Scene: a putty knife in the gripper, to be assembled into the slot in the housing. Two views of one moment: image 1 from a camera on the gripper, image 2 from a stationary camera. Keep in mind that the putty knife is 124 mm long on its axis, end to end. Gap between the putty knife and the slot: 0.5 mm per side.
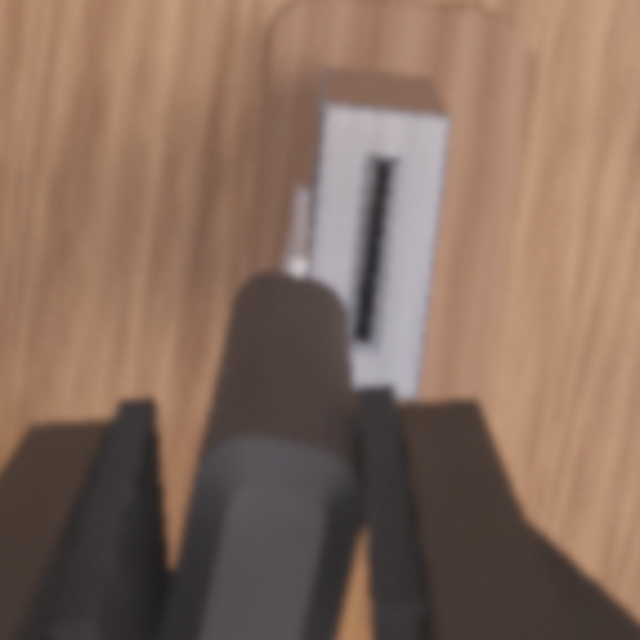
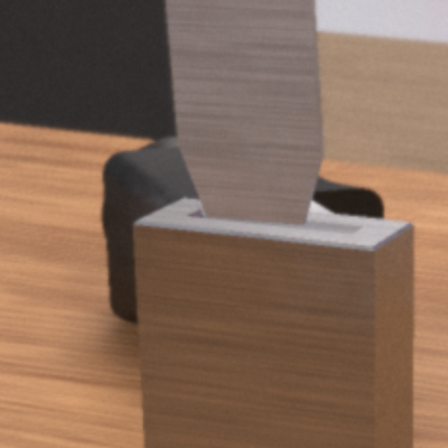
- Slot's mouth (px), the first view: [372, 255]
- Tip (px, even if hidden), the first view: [286, 266]
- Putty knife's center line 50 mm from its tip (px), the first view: [278, 350]
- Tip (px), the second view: [255, 220]
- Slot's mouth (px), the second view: [274, 221]
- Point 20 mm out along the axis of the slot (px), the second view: [270, 46]
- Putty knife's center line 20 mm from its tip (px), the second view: [242, 38]
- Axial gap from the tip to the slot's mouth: 2.3 mm
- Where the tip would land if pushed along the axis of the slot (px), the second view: [256, 240]
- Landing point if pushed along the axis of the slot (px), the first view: [286, 262]
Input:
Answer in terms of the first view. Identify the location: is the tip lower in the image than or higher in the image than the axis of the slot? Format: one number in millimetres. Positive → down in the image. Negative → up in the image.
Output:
+0.6
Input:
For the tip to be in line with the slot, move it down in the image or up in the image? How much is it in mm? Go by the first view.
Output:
Up, 0.6 mm
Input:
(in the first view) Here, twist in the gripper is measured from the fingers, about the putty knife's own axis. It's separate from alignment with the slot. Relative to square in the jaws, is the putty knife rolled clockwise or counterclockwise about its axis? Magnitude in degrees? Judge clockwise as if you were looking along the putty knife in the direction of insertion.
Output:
Clockwise, 15 degrees
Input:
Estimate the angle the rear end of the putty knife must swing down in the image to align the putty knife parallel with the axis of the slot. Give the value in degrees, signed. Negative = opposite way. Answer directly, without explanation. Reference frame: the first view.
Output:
+3
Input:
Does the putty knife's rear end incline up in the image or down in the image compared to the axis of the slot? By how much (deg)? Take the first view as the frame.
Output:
Up, 3 degrees
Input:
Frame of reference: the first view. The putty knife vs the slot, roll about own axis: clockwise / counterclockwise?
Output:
Clockwise
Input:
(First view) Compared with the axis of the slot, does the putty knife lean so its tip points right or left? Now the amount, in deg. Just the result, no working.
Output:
0 degrees
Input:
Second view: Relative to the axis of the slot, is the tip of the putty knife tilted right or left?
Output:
Right
